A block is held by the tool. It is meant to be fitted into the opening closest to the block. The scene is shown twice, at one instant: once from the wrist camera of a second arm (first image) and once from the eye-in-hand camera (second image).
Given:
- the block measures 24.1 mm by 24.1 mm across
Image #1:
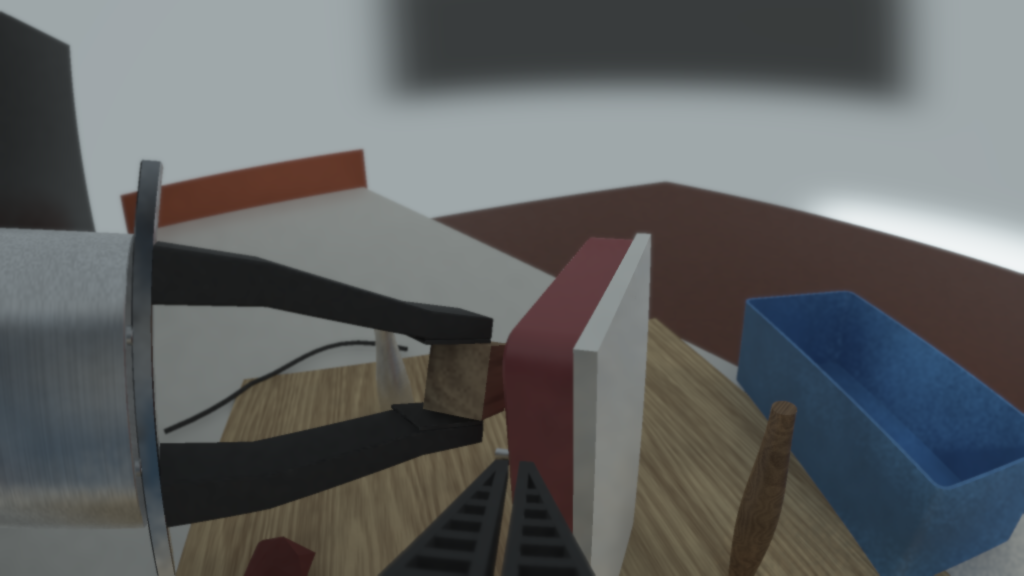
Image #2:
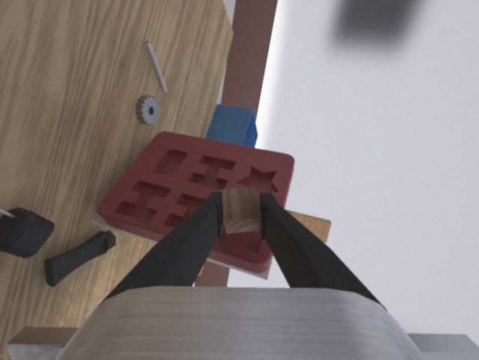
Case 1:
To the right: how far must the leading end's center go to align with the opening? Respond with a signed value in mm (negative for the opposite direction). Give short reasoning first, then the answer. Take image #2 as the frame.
Leading end at (240, 217), opening at (242, 227)
Gap along the axis ≈ 12.3 mm
Pushed straight in, it lands at (241, 225)
Its miss has a component of 1.1 px to the left
Scale that way ≈ 1.28 px/mm
Offset = 1.1 / 1.28 = 0.9 mm
=> 0.9
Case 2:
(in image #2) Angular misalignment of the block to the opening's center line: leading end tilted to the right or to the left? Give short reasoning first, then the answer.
Leading end at (240, 217)
20 mm back along its center line: (240, 203)
If it were straight, that would be at (239, 201)
The difference has a component of 1.1 px to the right
At about 1.48 px/mm, that's 1.1 / 1.48 = 0.7 mm
Its back end leans asin(0.7 / 20) = 2° that way, so its leading end points to the left
=> Left
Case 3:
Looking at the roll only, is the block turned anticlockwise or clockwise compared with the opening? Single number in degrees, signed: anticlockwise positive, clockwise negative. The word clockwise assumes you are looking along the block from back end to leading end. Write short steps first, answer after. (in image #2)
Across its leading end, its midline runs from (224, 218) to (256, 215)
Matched to the opening, that would run from (225, 212) to (256, 221)
So it's rolled about 25° anticlockwise
=> 25
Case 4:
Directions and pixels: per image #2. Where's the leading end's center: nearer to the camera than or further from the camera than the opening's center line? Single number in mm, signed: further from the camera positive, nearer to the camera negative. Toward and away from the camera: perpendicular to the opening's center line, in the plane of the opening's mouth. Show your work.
Image #2: leading end at (240, 217), opening at (242, 227)
Image #1: leading end at (498, 380), opening at (530, 383)
Let g be the gap along the axis, d the offset away from image #2's camera, and s the offset to the right in image #2
s ≈ -0.9 mm
In image #2 it looks 7.8 mm out along the axis: 0.47 g + 0.88 d = 7.8
In image #1 it looks 11.0 mm out along the axis: 0.96 g - 0.29 d + 0.05 s = 11.0
Solving: g = 12.2 mm, d = 2.3 mm
=> 2.3
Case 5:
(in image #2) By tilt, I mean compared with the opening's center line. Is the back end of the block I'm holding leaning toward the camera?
Yes.
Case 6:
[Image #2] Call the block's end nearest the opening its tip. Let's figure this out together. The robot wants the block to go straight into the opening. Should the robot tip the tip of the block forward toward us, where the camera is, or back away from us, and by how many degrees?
Forward toward us, 3 degrees.
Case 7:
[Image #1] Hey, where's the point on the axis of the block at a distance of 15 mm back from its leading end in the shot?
(457, 373)
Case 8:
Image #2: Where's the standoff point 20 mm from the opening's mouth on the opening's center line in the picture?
(241, 214)
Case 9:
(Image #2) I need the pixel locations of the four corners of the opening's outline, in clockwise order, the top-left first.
(231, 207), (266, 216), (256, 251), (217, 239)
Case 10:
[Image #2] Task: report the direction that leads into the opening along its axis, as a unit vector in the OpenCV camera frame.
[0.06, 0.63, 0.77]
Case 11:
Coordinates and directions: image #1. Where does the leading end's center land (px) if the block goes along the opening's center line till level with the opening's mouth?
(532, 385)
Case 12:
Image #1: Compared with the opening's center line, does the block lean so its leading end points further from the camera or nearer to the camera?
Further
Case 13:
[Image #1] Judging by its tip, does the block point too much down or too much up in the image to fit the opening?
down
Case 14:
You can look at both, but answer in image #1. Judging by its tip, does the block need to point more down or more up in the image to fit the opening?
up
